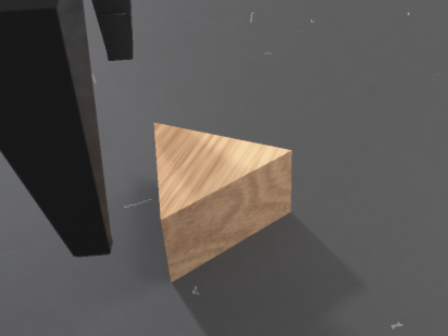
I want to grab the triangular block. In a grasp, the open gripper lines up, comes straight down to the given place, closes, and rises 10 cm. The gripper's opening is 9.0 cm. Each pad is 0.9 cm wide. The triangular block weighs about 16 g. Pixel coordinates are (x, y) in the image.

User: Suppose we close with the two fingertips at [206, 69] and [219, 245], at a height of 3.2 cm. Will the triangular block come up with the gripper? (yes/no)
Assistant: no
